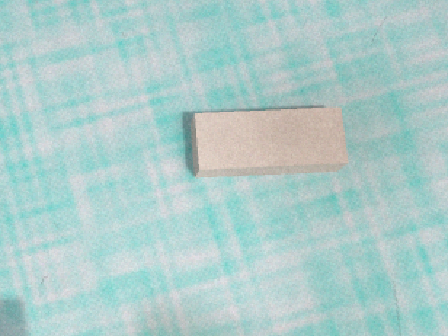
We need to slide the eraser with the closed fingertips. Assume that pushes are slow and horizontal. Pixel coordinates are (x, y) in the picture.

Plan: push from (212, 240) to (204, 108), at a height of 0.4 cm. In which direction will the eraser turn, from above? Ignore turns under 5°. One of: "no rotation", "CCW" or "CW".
CW
